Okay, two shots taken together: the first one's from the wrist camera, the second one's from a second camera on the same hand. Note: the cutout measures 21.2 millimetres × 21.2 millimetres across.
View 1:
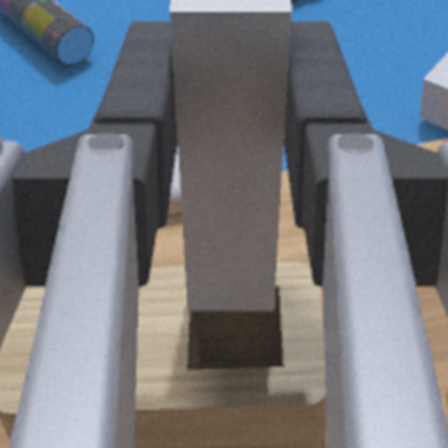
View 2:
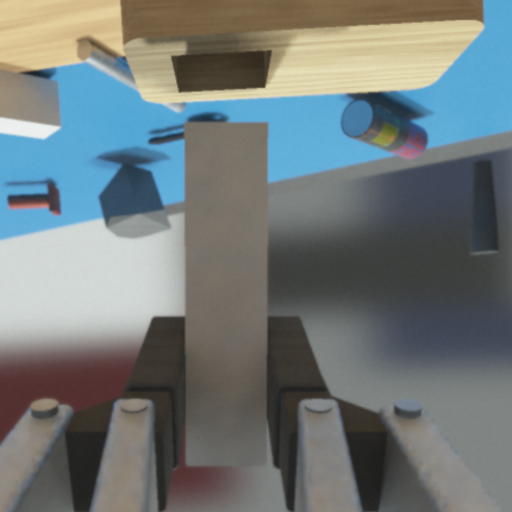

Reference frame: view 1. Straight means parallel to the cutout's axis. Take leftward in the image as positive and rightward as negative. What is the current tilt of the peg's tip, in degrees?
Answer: 3°
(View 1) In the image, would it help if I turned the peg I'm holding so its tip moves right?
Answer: Yes
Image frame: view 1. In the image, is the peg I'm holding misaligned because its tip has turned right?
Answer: No
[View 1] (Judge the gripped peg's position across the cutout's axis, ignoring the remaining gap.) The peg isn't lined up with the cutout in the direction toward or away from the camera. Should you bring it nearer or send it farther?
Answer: Nearer
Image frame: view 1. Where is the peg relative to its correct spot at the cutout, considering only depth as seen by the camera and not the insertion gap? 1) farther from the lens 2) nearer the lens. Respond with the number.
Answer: 1
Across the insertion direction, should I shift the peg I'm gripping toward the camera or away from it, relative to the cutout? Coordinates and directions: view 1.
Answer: I should shift it toward the camera.
